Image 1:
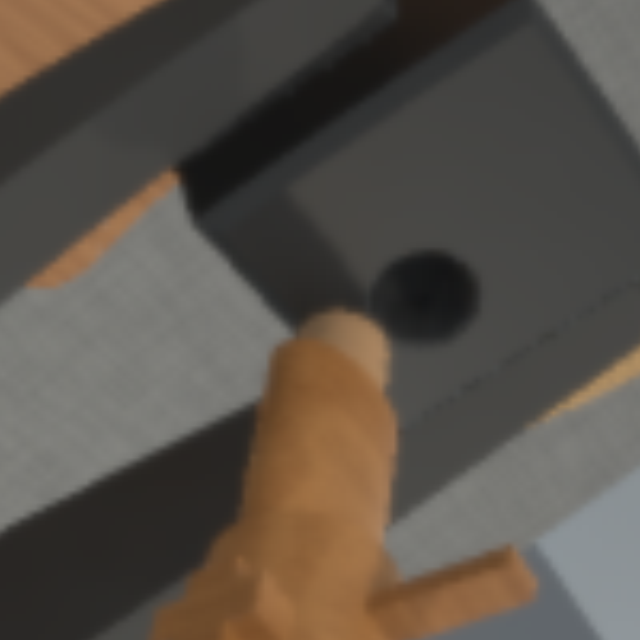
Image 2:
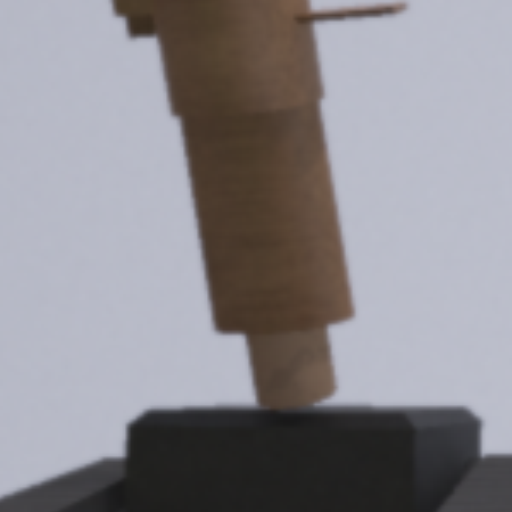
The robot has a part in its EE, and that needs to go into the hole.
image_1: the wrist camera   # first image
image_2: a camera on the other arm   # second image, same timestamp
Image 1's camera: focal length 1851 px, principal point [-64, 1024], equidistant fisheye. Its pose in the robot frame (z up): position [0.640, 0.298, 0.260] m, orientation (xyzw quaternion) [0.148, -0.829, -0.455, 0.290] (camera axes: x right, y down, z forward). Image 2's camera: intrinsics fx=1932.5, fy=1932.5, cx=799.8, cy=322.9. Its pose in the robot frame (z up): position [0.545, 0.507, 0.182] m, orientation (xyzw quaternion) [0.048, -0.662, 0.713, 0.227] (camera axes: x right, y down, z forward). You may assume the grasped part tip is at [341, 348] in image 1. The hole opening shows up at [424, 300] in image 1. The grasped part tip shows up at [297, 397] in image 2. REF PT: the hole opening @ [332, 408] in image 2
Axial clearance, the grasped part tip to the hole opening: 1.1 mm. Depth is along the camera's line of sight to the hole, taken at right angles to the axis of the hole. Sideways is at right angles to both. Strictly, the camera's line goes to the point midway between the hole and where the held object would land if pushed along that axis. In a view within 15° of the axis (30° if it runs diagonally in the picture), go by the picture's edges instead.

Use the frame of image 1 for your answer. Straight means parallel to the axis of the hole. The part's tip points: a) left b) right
b

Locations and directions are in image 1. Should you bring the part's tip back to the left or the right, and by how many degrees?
The left, 17°
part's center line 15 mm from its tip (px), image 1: [320, 483]
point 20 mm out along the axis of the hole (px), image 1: [497, 461]
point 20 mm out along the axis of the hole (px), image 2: [336, 180]
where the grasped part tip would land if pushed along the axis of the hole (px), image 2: [297, 410]
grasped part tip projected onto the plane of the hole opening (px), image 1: [338, 340]

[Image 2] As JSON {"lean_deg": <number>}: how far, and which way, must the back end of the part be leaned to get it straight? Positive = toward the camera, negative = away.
{"lean_deg": -14}
